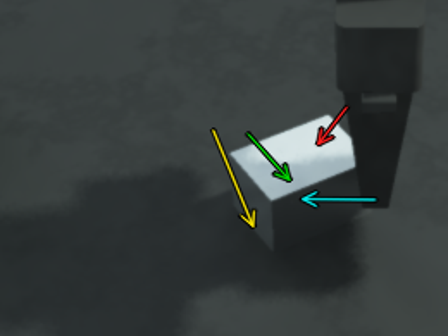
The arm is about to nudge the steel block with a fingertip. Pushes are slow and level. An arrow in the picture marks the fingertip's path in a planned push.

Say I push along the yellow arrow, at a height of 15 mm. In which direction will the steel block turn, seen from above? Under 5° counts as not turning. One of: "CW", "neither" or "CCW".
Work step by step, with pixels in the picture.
The push goes from [213, 130] to [252, 225].
In the picture, it goes mostly down.
The center of mass is at [301, 183].
The push's line passes left of the center of mass.
Pushing down, left of the center of mass, turns it counterclockwise.
Answer: CCW
